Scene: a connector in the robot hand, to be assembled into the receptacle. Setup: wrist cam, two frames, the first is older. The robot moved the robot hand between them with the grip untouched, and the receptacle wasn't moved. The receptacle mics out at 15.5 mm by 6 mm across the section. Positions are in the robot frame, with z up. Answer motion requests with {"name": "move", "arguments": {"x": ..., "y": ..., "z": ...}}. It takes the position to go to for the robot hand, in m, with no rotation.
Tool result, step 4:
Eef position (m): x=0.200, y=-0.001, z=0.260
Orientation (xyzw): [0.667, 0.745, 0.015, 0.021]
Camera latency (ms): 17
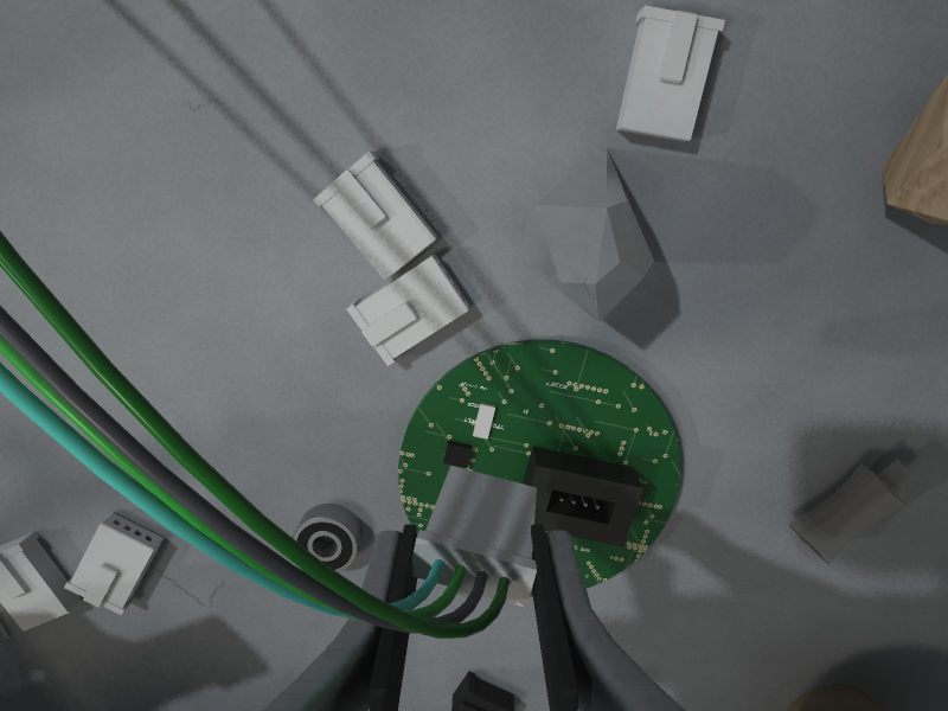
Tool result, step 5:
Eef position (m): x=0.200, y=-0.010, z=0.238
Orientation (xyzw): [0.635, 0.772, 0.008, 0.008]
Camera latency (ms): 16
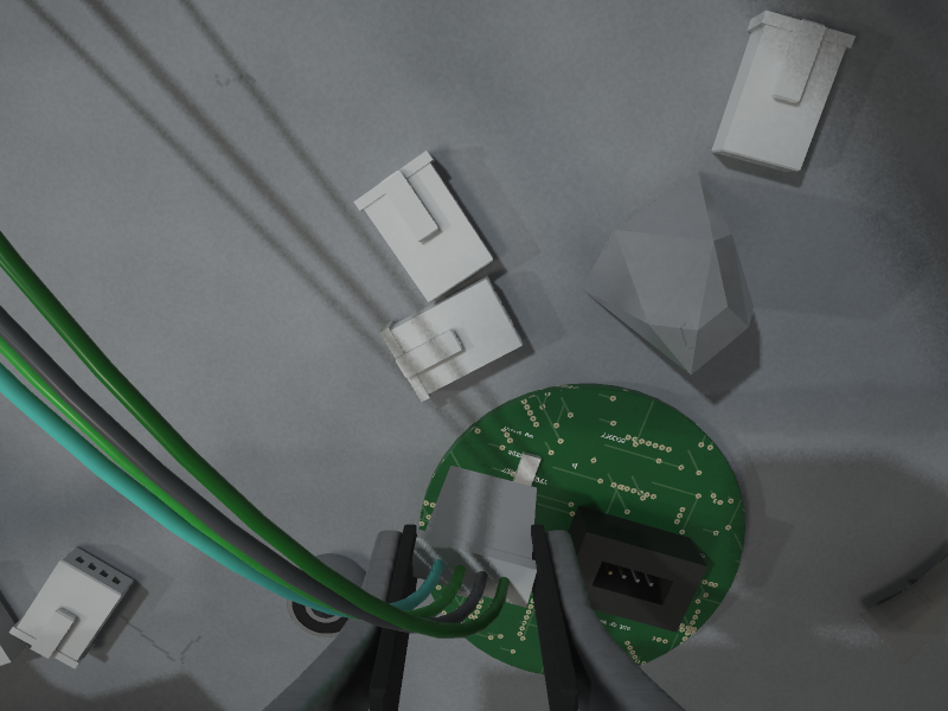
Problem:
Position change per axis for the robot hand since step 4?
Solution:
x=0.000, y=-0.009, z=-0.022
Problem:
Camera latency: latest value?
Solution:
16 ms
